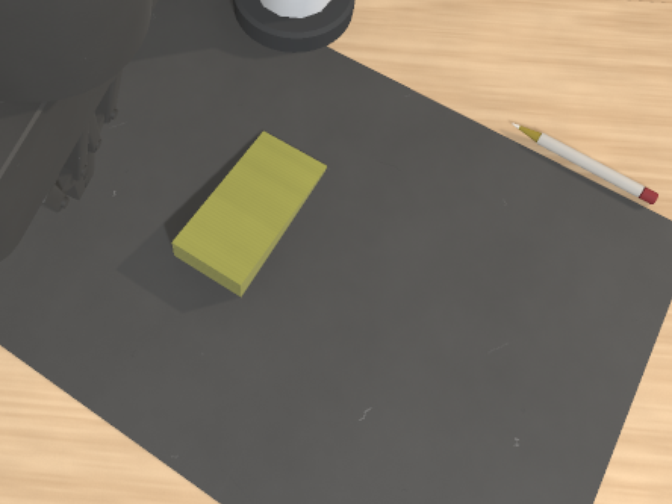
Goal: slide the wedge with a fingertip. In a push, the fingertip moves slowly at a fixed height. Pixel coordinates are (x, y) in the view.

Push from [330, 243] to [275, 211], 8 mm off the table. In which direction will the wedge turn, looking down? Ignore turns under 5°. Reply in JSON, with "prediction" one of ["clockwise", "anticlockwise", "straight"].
{"prediction": "anticlockwise"}
